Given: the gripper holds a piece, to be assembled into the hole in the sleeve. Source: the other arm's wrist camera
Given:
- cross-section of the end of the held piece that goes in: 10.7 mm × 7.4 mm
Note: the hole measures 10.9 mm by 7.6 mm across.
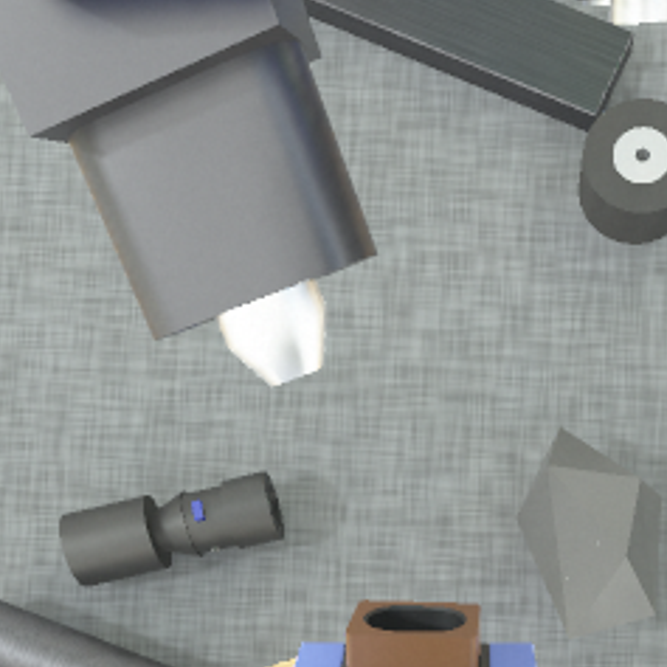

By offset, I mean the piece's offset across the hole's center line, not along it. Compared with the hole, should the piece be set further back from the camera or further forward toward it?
Further forward

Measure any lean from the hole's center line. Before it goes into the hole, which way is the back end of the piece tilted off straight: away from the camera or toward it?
The back end is tilted 3.9° away from the camera.

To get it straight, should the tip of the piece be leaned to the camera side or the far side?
Lean it 3.9° to the far side.

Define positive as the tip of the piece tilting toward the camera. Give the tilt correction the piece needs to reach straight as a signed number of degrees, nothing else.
-3.9

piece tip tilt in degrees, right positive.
19.5

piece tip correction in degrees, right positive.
-19.5

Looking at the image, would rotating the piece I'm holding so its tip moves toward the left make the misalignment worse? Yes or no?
No

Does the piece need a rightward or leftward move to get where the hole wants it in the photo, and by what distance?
Rightward, 11.6 mm
